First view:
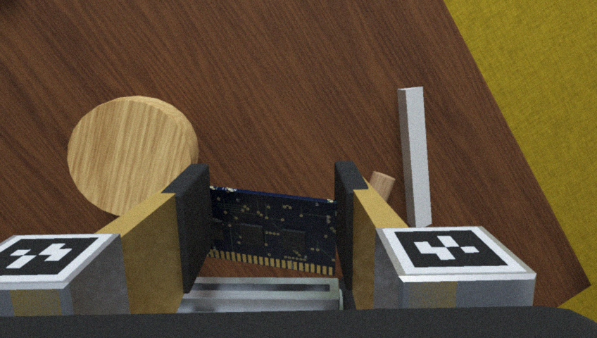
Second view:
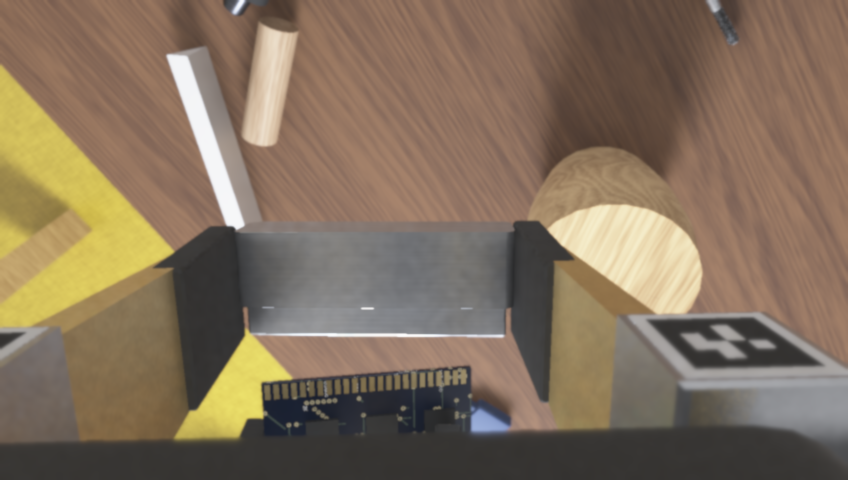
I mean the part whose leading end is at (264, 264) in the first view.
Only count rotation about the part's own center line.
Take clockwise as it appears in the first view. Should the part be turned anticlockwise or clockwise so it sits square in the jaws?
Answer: Anticlockwise
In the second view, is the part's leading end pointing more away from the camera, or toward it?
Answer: Toward
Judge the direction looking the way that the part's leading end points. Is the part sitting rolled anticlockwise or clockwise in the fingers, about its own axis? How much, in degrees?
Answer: Clockwise, 14 deg
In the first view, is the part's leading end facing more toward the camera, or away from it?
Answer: Away
